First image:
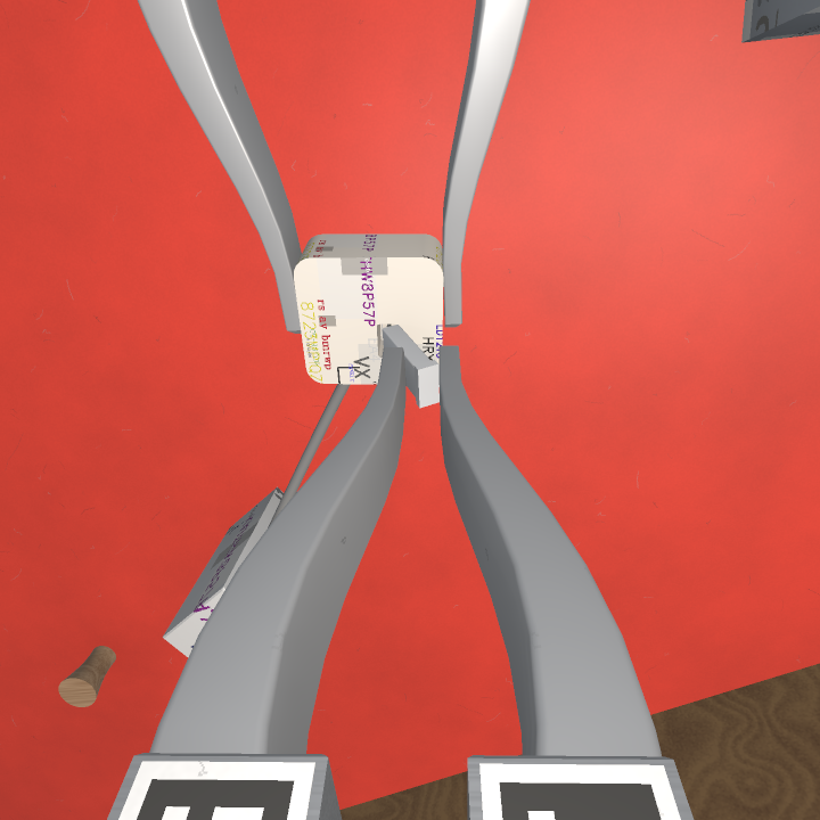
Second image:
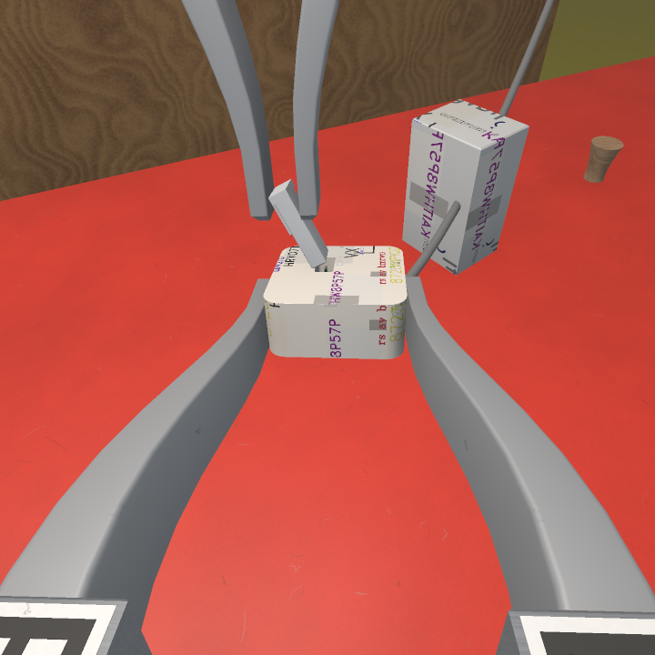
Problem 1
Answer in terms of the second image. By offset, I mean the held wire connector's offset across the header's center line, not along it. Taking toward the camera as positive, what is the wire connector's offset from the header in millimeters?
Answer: 0.9 mm

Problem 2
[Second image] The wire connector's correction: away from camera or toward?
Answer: Away from the camera.

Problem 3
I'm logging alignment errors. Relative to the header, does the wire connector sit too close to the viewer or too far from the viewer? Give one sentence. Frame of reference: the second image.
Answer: It sits too close to the viewer.

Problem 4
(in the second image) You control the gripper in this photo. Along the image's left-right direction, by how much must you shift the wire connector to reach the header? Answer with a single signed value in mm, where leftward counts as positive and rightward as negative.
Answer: -1.2 mm

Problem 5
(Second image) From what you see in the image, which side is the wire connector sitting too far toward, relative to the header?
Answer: The left

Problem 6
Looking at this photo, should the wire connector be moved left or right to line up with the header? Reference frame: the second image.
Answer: It should be moved right.

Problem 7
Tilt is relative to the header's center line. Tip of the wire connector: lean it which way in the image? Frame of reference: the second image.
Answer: Left

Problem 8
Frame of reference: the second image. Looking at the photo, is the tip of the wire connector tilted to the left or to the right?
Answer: To the right.

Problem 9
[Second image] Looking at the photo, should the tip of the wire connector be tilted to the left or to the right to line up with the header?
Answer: To the left.

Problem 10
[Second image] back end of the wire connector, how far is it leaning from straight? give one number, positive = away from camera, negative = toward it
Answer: +4°

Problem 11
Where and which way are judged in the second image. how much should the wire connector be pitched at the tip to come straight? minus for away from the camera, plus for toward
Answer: -4°
